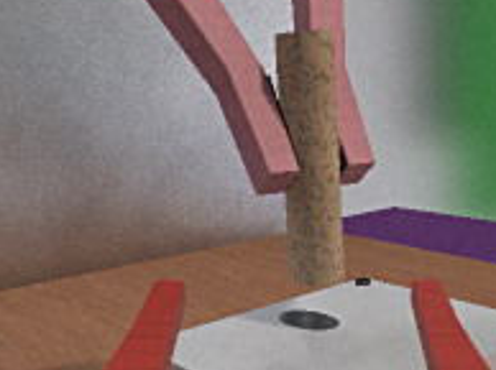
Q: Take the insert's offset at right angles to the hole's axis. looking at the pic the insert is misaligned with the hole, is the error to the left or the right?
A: to the right
